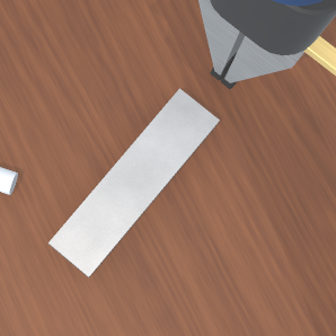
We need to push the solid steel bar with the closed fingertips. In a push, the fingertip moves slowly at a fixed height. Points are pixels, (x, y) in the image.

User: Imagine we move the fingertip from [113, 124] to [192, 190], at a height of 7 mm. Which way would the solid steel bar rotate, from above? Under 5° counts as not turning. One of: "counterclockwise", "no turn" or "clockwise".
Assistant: clockwise
